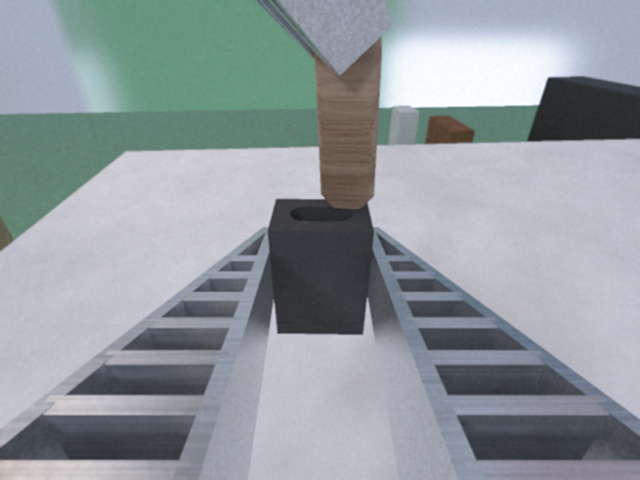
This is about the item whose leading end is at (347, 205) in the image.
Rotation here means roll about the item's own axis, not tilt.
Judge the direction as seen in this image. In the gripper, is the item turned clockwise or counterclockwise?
Clockwise

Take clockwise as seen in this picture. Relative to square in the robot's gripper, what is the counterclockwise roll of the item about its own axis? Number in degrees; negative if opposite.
-25.5
